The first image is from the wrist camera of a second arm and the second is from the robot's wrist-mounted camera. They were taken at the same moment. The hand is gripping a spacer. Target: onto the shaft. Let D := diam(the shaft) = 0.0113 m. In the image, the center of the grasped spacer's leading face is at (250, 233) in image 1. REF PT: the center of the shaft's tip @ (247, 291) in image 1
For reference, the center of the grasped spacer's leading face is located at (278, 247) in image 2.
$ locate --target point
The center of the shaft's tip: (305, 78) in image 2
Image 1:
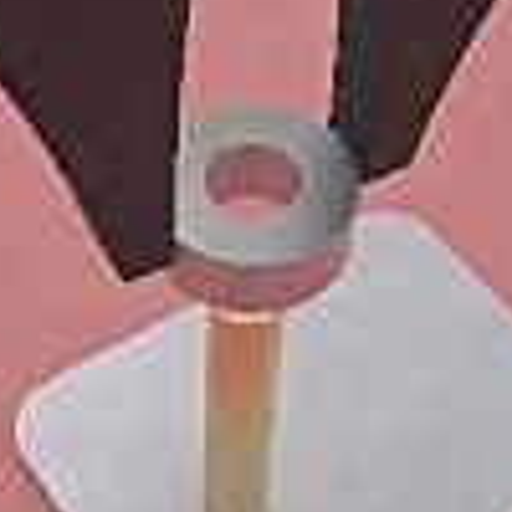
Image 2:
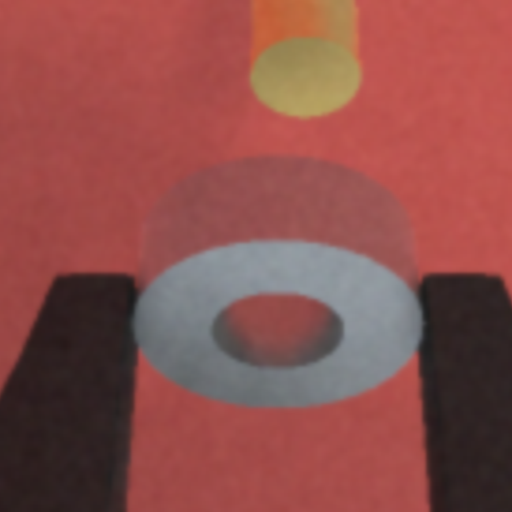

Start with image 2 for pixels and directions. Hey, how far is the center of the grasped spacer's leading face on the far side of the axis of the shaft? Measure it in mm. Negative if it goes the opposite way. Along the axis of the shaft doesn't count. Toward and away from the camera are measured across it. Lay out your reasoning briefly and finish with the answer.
Image 2: leading end at (278, 247), shaft at (305, 78)
Image 1: leading end at (250, 233), shaft at (247, 291)
Let g be the gap along the axis, d the offset away from image 2's camera, and s the offset to the right in image 2
s ≈ -2.9 mm
In image 2 it looks 15.9 mm out along the axis: 0.68 g + 0.73 d + 0.01 s = 15.9
In image 1 it looks 7.3 mm out along the axis: 0.61 g - 0.66 d + 0.43 s = 7.3
Solving: g = 18.7 mm, d = 4.4 mm
Answer: 4.4

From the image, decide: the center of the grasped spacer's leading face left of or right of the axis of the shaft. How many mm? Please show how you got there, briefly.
Leading end at (278, 247), shaft at (305, 78)
Gap along the axis ≈ 18.7 mm
Pushed straight on, it lands at (278, 108)
Its miss has a component of 28.1 px left
Scale that way ≈ 9.64 px/mm
Offset = 28.1 / 9.64 = 2.9 mm
Answer: left, 2.9 mm
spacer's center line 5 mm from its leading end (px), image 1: (251, 206)
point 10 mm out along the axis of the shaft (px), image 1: (250, 245)
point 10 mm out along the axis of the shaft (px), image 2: (307, 148)
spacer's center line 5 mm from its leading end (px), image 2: (278, 289)
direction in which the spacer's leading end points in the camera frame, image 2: [0.00, -0.70, 0.71]
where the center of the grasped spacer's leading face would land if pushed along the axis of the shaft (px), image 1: (245, 321)
